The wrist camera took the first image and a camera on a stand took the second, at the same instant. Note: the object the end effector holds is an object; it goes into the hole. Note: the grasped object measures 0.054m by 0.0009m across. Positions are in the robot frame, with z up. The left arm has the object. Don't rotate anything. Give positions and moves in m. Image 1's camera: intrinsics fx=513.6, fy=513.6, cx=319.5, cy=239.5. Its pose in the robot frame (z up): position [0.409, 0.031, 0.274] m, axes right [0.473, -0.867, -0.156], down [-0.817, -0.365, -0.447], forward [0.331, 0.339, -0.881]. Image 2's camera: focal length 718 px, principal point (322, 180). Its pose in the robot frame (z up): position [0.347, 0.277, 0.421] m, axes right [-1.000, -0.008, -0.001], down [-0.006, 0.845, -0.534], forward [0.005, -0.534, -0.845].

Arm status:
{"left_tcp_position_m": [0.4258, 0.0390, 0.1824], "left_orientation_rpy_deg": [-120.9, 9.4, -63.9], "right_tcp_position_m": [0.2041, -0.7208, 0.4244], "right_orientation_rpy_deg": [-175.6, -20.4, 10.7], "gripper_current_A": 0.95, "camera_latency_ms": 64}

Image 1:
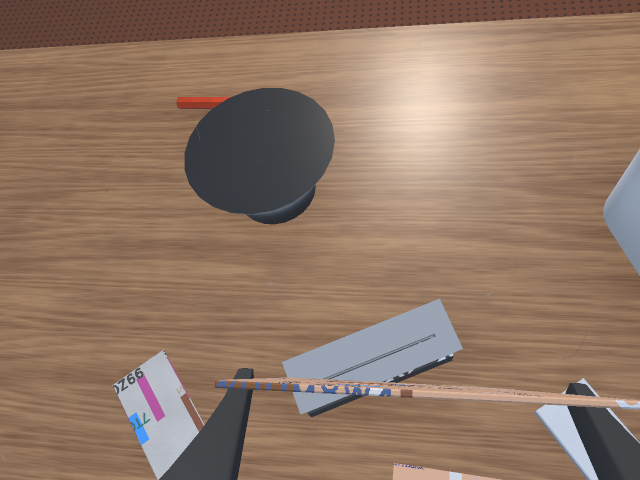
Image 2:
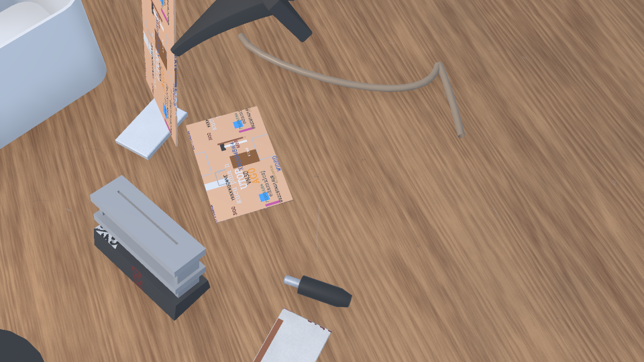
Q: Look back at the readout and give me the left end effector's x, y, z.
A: [0.4258, 0.0390, 0.1824]
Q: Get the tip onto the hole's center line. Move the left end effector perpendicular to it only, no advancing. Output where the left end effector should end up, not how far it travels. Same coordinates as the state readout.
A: [0.4367, 0.0442, 0.1846]
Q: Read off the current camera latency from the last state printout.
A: 64 ms
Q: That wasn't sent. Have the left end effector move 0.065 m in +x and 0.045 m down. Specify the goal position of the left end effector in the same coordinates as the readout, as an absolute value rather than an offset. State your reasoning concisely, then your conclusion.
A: Now at [0.4258, 0.0390, 0.1824]
Move by [0.0650, 0.0000, -0.0450]
x: 0.4258 + 0.0650 = 0.4908
y: 0.0390 + 0.0000 = 0.0390
z: 0.1824 - 0.0450 = 0.1374
Answer: [0.4908, 0.0390, 0.1374]
